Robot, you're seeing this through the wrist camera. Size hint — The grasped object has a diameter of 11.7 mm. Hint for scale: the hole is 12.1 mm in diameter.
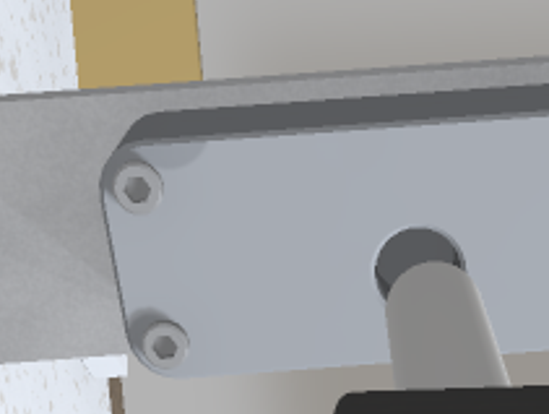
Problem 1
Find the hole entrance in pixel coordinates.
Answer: (418, 273)
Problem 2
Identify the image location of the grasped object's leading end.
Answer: (434, 311)
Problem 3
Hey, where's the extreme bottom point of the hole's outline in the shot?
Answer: (418, 317)
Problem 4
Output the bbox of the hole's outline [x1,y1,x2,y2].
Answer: [375, 228, 461, 317]
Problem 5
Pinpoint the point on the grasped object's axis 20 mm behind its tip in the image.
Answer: (446, 366)
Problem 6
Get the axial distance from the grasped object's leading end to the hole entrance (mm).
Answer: 29.0 mm
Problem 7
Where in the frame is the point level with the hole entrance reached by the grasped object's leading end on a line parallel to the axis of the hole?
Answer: (420, 249)
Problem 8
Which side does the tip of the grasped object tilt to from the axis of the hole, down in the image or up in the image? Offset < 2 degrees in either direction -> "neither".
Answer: neither
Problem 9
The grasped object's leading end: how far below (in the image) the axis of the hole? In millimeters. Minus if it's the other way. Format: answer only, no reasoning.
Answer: -3.2
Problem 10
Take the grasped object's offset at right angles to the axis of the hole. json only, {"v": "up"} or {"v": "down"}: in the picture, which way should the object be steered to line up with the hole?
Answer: {"v": "down"}
